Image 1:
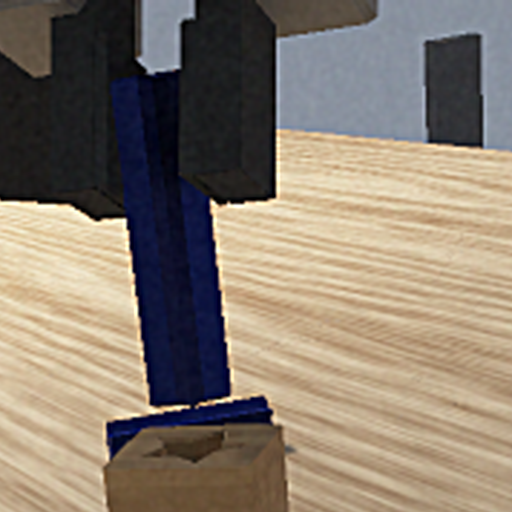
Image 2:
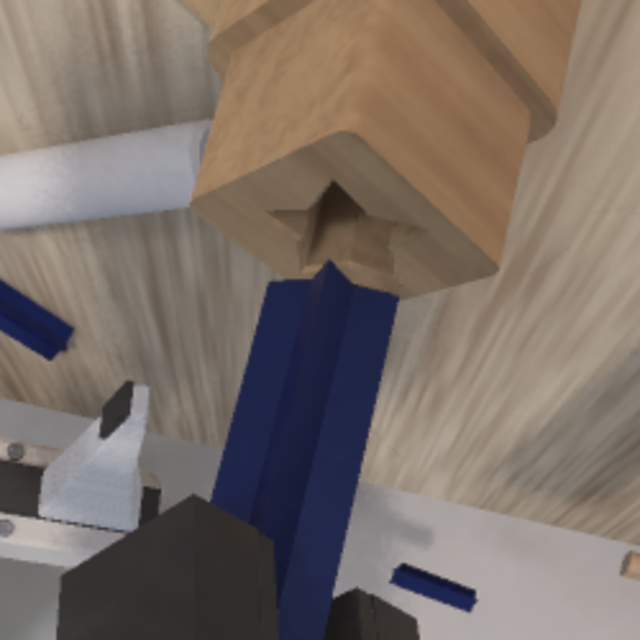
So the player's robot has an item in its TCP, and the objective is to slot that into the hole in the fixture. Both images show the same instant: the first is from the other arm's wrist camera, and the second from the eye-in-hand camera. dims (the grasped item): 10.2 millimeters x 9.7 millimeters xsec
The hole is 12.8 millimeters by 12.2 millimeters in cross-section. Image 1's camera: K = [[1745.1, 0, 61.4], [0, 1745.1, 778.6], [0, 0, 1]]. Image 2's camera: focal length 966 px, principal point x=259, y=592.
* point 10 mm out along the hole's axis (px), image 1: x=186, y=367
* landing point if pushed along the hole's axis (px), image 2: x=351, y=234

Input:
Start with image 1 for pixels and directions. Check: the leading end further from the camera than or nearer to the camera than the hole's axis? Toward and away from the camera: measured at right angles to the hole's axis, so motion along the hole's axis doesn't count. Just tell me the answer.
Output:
further

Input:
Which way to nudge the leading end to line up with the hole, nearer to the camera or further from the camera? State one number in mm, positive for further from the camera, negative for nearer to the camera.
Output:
-1.0
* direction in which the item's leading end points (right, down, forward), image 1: [0.15, 0.91, 0.38]
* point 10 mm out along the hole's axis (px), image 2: x=314, y=351
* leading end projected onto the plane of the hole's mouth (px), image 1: x=195, y=443
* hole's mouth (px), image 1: x=193, y=446
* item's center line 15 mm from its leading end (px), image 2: x=293, y=471
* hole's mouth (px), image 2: x=342, y=237

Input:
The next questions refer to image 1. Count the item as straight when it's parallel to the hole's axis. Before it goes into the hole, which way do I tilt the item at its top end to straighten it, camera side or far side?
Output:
Camera side

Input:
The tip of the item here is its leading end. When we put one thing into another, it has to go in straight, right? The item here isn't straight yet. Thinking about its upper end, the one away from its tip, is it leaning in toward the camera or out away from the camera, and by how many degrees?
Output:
Out away from the camera, 4 degrees.
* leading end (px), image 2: x=335, y=296

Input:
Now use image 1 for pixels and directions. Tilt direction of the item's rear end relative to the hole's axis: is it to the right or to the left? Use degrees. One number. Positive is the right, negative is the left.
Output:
-1
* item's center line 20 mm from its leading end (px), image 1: x=171, y=236
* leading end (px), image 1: x=191, y=401
